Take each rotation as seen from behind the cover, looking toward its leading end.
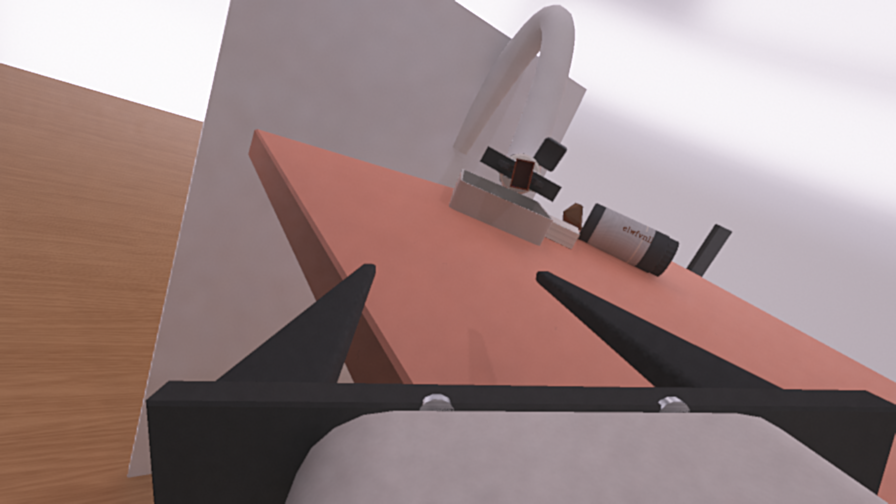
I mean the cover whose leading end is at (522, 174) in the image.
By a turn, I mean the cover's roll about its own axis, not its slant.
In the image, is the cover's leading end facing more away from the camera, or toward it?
toward
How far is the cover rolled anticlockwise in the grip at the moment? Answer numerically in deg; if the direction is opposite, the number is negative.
-17
